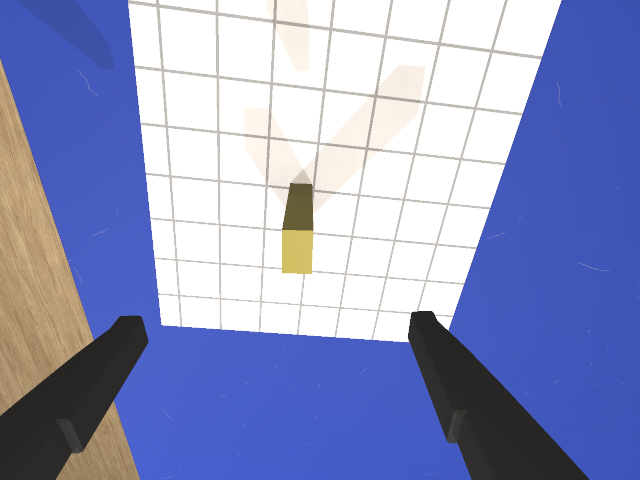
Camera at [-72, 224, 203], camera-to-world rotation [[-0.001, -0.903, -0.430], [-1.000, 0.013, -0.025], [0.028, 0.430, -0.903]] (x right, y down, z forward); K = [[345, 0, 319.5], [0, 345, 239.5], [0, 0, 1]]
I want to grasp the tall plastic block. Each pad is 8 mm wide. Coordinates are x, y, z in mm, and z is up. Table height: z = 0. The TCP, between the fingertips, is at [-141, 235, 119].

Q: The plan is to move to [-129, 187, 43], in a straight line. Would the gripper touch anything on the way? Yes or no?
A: Yes

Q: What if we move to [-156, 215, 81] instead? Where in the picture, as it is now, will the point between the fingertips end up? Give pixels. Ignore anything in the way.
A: [332, 293]

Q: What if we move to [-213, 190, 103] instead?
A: [392, 431]
